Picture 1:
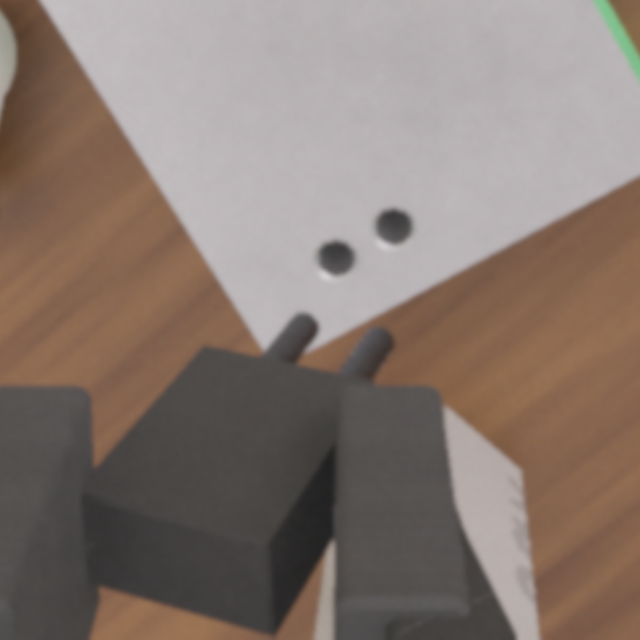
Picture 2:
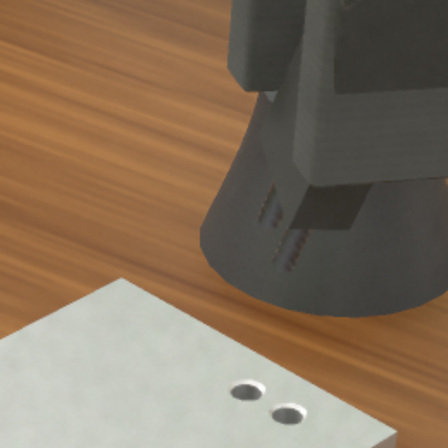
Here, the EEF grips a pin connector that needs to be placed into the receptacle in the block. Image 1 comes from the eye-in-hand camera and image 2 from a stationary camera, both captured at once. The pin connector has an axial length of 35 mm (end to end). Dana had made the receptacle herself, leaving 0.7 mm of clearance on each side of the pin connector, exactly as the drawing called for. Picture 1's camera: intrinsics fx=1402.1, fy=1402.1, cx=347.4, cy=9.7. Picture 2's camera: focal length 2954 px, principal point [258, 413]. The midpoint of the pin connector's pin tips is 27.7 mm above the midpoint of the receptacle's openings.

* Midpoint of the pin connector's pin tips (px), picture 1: [342, 332]
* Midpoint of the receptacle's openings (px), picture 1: [364, 244]
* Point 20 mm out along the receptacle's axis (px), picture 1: [354, 313]
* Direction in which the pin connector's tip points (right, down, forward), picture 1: [0.38, -0.32, 0.87]
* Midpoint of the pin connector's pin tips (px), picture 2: [275, 242]
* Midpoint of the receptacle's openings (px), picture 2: [267, 401]
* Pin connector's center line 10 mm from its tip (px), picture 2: [297, 194]
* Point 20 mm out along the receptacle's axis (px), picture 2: [277, 285]
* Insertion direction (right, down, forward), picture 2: [-0.07, 0.82, 0.57]
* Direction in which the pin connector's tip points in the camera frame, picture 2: [-0.30, 0.60, 0.74]
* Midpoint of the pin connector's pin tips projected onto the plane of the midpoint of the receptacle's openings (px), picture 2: [260, 405]
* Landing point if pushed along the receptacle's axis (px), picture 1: [358, 234]
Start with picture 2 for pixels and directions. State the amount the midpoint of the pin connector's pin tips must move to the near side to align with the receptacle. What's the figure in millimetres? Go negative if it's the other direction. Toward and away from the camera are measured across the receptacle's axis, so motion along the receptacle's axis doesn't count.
-1.2
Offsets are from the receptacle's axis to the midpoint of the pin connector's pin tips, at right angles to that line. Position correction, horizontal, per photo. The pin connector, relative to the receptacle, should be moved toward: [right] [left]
Right
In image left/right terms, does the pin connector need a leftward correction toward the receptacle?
No
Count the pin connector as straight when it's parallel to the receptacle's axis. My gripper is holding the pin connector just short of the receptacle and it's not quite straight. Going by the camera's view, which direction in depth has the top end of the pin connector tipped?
Toward the camera
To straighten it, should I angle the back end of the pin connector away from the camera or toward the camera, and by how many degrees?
Away from the camera, 14.9 degrees
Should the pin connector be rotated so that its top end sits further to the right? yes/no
no
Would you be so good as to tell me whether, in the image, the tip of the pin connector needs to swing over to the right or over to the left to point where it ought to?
It needs to swing 14.3° over to the right.
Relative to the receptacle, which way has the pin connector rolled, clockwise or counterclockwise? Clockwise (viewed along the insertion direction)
Clockwise
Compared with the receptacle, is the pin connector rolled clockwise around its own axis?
Yes
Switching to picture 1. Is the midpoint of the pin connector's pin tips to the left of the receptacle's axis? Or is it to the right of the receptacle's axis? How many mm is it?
0.9 mm left
